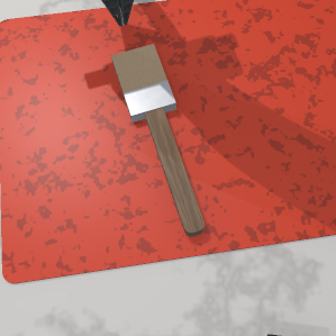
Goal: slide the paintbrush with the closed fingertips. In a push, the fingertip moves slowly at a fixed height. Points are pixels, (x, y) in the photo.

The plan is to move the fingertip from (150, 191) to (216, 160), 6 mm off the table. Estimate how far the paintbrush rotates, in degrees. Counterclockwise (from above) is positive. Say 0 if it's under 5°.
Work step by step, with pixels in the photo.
In the photo, it goes mostly right.
The center of mass is at (156, 118).
The push's line passes below the center of mass.
Pushing right, below the center of mass, turns it counterclockwise.
Answer: 28
